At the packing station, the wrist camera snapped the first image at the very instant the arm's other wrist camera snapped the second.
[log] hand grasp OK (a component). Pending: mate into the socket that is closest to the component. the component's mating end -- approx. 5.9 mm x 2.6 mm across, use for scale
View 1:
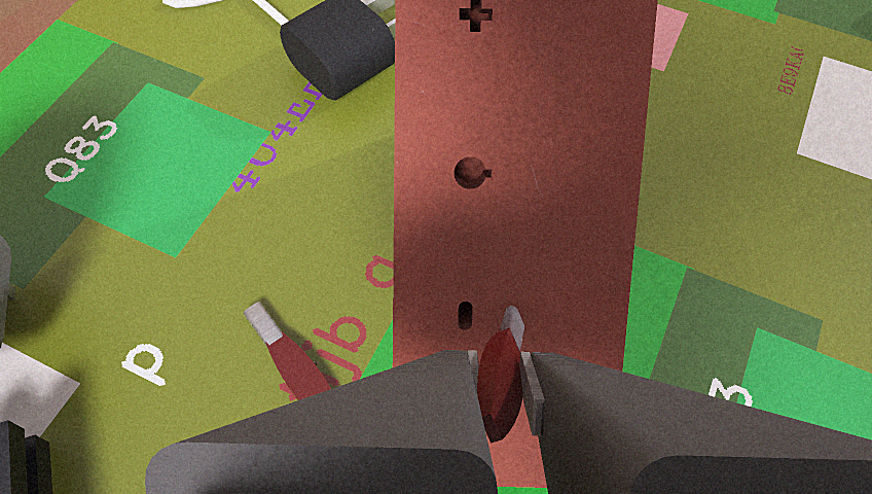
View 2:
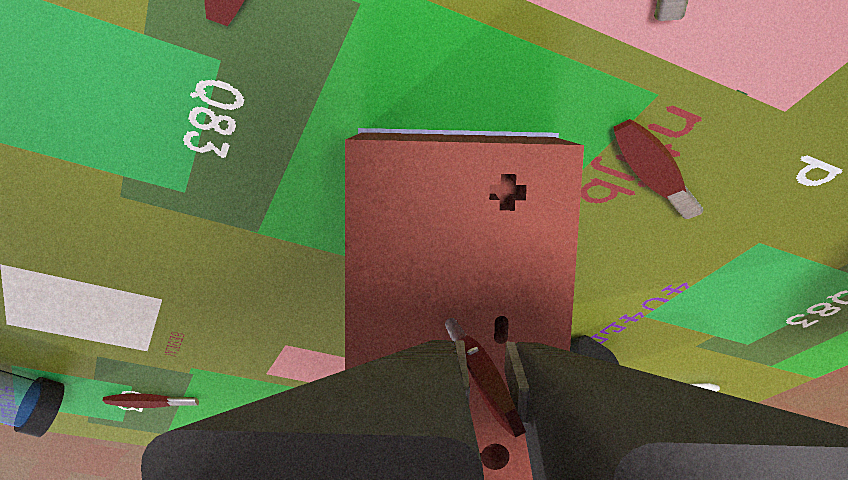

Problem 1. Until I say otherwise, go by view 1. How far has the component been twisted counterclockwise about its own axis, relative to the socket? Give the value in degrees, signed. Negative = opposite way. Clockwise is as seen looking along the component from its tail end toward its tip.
25.1
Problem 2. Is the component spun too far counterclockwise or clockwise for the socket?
Counterclockwise
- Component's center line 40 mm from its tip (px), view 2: x=508, y=412
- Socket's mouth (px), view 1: x=465, y=315
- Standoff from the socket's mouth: 1 mm
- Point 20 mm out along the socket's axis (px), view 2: x=512, y=366
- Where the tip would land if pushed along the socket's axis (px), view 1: x=514, y=317
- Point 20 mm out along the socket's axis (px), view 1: x=468, y=355
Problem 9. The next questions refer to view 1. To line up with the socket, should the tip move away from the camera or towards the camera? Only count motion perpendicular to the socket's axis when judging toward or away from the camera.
Towards
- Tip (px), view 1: x=514, y=318
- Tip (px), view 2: x=454, y=330
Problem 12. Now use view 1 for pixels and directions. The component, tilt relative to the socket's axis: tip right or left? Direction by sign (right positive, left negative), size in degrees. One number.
9.9
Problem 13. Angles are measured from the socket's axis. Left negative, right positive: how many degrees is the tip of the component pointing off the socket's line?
9.9°
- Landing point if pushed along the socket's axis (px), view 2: x=453, y=328
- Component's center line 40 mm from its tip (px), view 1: x=493, y=416
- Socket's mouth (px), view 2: x=501, y=329
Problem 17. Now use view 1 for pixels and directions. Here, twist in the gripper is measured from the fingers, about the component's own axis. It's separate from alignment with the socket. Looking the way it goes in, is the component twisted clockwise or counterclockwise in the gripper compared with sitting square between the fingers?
It's twisted counterclockwise in the gripper.
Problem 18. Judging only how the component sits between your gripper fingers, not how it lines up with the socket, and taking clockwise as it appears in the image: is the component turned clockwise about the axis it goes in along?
No
